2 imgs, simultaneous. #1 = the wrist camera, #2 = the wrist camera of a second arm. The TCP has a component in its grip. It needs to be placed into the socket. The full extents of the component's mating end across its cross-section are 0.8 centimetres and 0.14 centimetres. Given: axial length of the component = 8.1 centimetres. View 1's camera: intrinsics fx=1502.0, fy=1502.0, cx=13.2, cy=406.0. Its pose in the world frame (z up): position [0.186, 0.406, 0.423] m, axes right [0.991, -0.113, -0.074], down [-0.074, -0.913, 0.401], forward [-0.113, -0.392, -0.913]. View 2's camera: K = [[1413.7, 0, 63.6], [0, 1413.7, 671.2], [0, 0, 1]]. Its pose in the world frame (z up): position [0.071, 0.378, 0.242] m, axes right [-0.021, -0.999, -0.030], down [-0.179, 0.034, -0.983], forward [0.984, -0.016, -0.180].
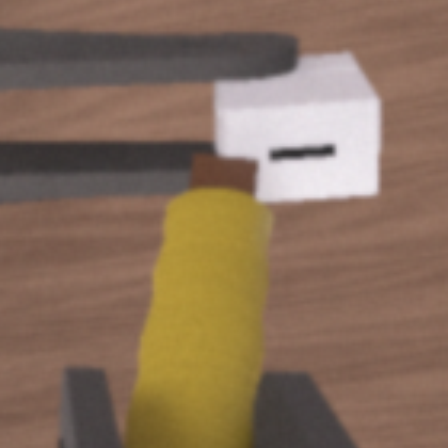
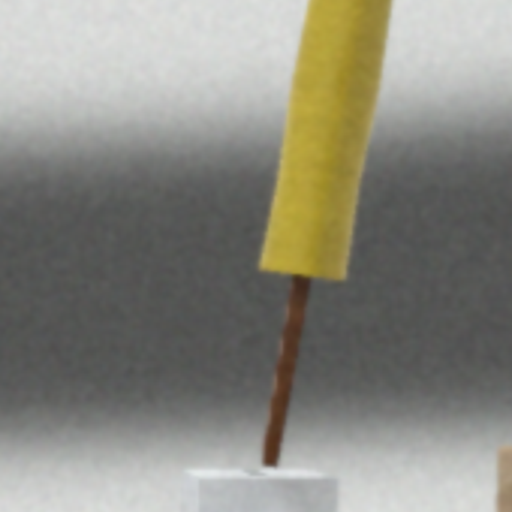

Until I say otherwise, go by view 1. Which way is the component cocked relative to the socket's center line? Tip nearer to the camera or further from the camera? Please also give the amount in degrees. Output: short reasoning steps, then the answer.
Tip at x=226, y=160
50 mm back along its center line: x=198, y=374
If it were straight, that would be at x=258, y=309
The difference has a component of 47.7 px further from the camera
At about 9.61 px/mm, that's 47.7 / 9.61 = 5.0 mm
Its rear end leans asin(5.0 / 50) = 6° that way, so its tip points nearer to the camera
So: Nearer, 6°
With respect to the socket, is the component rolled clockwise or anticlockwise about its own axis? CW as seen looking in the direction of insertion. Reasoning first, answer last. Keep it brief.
Across its tip, its midline runs from x=195, y=158 to x=257, y=163
Matched to the socket, that would run from x=195, y=161 to x=257, y=159
So it's rolled about 7° clockwise
So: Clockwise
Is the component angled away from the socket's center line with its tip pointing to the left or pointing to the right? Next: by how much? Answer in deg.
Right, 9°
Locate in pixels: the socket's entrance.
x=302, y=152
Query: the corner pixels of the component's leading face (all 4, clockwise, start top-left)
x=196, y=153, x=258, y=158, x=257, y=168, x=195, y=163
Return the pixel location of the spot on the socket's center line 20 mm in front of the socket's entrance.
x=320, y=201
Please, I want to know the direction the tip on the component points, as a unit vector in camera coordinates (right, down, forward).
[0.17, -0.55, 0.82]
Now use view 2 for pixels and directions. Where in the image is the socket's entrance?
x=255, y=473
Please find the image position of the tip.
x=269, y=460
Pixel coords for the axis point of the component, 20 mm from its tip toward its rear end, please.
x=311, y=218
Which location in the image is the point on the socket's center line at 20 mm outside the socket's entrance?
x=260, y=249
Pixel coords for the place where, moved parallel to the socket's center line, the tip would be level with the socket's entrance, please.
x=268, y=477
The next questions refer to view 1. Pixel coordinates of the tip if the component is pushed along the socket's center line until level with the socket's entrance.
x=225, y=157
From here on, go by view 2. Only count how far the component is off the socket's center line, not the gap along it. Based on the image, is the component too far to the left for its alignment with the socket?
No
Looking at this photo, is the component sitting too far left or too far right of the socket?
It's sitting too far right.
